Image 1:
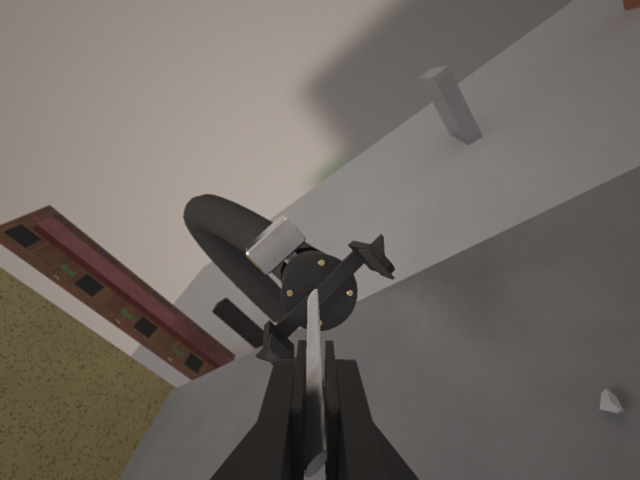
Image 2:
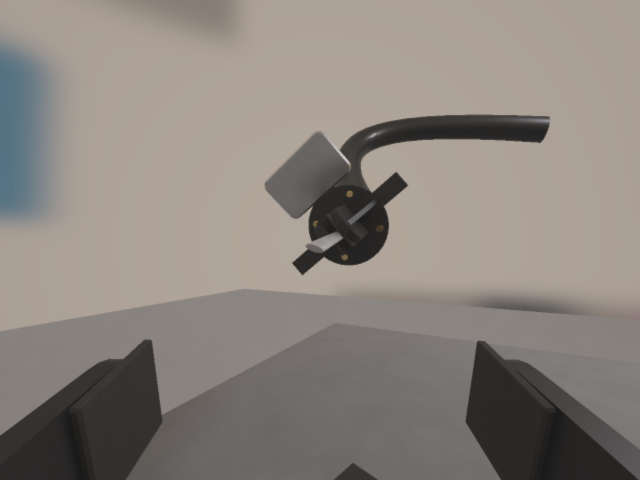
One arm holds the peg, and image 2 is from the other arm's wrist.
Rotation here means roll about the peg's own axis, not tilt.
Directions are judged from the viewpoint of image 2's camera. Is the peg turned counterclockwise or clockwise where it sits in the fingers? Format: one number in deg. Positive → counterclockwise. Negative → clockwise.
32
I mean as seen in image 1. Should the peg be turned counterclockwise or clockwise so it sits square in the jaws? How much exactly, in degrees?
counterclockwise, 32°
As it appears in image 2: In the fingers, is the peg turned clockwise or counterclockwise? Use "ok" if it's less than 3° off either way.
counterclockwise
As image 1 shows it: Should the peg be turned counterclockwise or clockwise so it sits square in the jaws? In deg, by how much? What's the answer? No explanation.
counterclockwise, 32°
